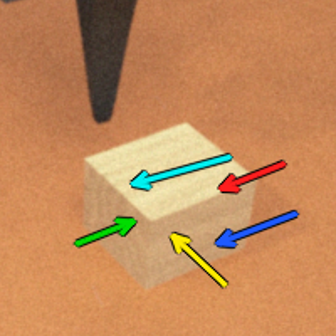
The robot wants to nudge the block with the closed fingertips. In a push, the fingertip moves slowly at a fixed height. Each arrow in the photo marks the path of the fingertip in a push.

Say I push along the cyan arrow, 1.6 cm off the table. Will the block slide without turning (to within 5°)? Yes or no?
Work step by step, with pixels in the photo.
The push goes from (229, 157) to (133, 183).
In the photo, it goes mostly left.
The center of mass is at (166, 204). Projected to the push's height, it's at (165, 213).
The push's line passes above the center of mass.
Pushing left, above the center of mass, turns it counterclockwise.
Answer: No
